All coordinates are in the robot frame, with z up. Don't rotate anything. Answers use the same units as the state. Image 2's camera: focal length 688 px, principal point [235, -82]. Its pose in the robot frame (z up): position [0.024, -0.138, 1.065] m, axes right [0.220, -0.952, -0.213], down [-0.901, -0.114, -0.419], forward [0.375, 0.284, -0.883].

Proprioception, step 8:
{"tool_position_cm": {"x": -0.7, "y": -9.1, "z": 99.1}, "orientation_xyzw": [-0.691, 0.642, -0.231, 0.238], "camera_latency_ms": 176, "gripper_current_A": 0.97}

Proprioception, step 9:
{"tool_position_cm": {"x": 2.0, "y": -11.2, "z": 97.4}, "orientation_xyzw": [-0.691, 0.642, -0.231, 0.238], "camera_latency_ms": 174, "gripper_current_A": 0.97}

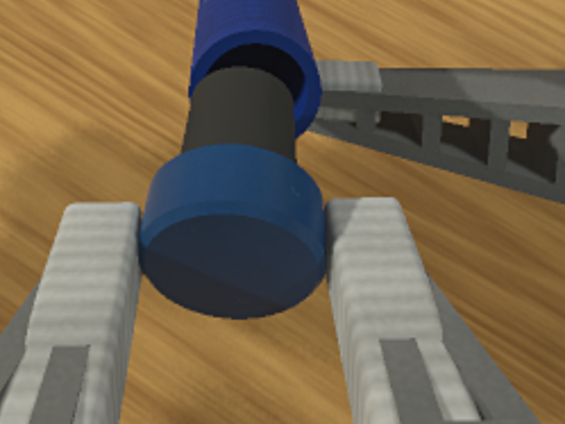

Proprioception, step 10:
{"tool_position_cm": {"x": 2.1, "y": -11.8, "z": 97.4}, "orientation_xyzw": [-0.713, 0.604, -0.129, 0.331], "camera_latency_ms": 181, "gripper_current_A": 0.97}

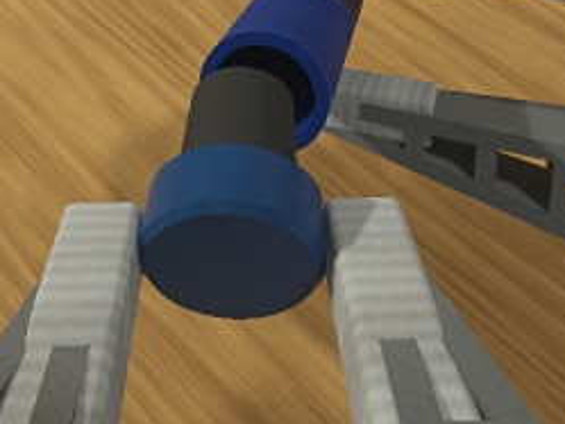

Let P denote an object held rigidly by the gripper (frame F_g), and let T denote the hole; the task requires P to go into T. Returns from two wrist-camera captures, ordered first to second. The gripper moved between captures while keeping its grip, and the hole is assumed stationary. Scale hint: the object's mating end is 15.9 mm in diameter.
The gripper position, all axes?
{"x": 2.1, "y": -11.8, "z": 97.4}
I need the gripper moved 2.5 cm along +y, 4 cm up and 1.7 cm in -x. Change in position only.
{"x": -1.7, "y": 2.5, "z": 4.0}
